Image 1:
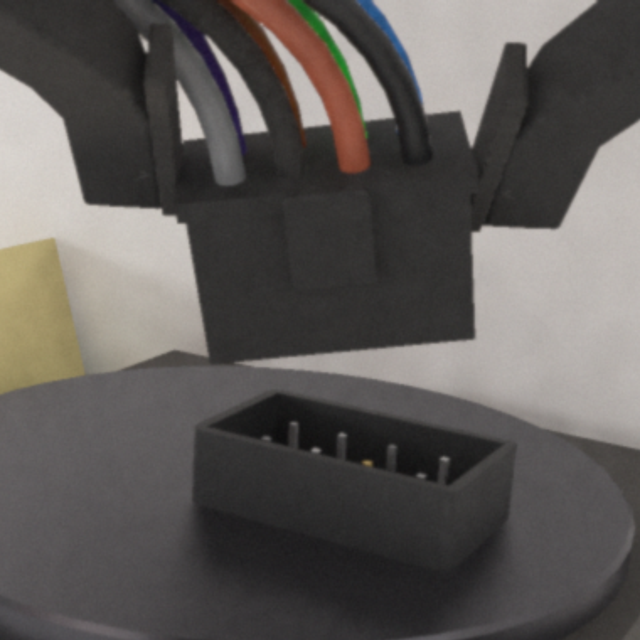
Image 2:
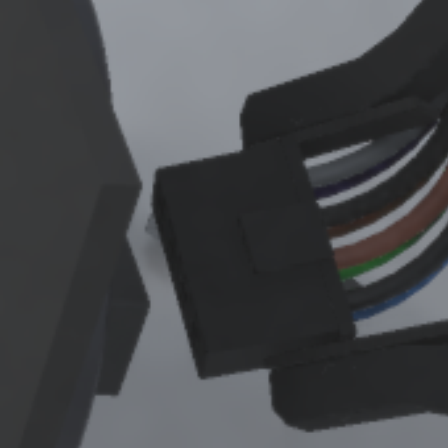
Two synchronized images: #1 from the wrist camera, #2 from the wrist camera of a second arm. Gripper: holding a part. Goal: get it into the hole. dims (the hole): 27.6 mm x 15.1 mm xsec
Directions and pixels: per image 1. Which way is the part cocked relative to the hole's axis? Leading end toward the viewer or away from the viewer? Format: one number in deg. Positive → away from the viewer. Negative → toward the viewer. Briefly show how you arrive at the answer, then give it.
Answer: If it were straight, the part would be seen about 76° from end-on
It's seen about 59° from end-on
Its rear end leans 76 - 59 = 17° toward the viewer, so its leading end points away from the viewer
Answer: 17
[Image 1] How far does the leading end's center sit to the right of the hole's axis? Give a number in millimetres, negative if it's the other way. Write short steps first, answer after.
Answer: Leading end at [339, 316], hole at [355, 435]
Gap along the axis ≈ 11.4 mm
Pushed straight in, it lands at [332, 418]
Its miss has a component of 23.9 px to the left
Scale that way ≈ 9.39 px/mm
Offset = 23.9 / 9.39 = 2.5 mm
Answer: -2.5
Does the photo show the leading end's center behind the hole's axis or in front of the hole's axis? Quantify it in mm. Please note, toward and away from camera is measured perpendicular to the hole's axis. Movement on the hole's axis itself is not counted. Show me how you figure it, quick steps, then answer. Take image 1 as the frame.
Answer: Image 1: leading end at [339, 316], hole at [355, 435]
Image 2: leading end at [176, 275], hole at [107, 275]
Let g be the gap along the axis, d the offset away from image 1's camera, and s the offset to the right in image 1
s ≈ -2.5 mm
In image 1 it looks 12.4 mm out along the axis: 0.94 g + 0.33 d = 12.4
In image 2 it looks 9.1 mm out along the axis: 0.95 g - 0.29 d + 0.12 s = 9.1
Solving: g = 11.4 mm, d = 5.0 mm
Answer: Behind, 5.0 mm
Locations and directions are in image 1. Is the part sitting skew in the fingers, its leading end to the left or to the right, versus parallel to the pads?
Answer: Right
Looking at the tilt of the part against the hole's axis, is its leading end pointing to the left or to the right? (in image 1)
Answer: Right
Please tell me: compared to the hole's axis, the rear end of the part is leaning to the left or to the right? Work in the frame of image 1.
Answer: Left
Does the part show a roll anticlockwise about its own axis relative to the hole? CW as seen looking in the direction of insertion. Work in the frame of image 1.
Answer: Yes
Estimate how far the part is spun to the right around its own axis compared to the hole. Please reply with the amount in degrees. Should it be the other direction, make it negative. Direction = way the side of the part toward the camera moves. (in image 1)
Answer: 29
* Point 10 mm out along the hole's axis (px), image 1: [362, 343]
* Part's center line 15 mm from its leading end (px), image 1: [326, 188]
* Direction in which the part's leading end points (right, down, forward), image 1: [0.11, 0.81, 0.57]
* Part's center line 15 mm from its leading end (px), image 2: [291, 253]
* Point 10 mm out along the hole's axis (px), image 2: [181, 278]
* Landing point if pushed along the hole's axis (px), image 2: [94, 271]
